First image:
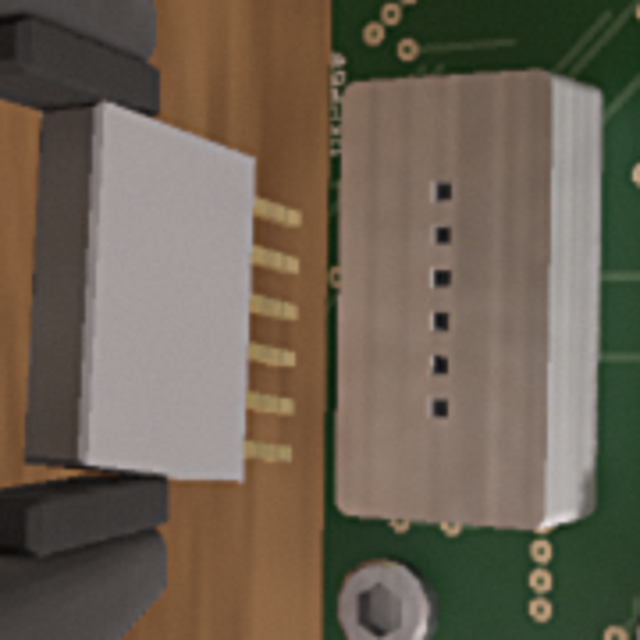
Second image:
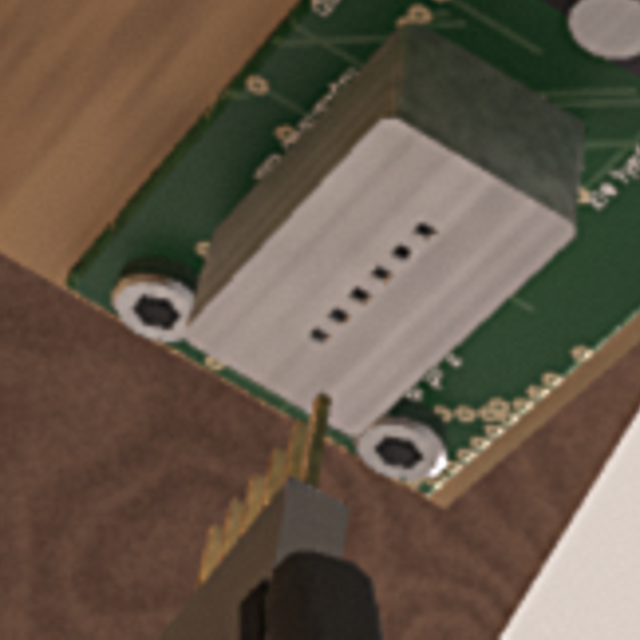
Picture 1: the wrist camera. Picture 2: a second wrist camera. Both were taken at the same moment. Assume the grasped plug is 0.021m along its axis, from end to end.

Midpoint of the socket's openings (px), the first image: (440, 299)
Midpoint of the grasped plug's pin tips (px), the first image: (289, 336)
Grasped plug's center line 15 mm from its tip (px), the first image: (131, 299)
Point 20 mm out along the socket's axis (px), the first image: (267, 293)
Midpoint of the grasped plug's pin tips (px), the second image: (268, 466)
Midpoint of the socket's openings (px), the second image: (370, 285)
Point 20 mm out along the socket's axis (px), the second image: (304, 595)
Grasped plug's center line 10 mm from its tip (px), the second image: (237, 626)
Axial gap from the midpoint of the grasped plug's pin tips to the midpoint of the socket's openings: 12.8 mm
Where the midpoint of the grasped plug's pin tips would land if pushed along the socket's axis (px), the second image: (313, 280)
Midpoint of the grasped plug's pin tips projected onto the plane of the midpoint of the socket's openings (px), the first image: (396, 336)
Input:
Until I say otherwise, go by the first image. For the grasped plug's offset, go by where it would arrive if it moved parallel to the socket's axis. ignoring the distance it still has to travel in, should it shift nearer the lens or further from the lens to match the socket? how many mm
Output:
nearer the lens, 2.8 mm
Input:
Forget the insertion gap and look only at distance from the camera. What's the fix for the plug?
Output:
Move it toward the camera.
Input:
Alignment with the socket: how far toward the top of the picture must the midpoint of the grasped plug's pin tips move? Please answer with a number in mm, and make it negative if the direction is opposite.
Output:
2.2
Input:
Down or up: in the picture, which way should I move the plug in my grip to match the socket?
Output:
up
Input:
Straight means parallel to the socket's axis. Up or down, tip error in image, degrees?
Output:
Down 7°
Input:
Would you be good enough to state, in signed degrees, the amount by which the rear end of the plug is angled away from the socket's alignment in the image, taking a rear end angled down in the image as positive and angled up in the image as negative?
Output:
-7°
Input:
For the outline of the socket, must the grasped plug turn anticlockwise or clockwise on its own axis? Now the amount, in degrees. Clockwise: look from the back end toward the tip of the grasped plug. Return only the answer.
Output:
2° clockwise
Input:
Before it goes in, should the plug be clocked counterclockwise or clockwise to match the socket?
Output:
clockwise
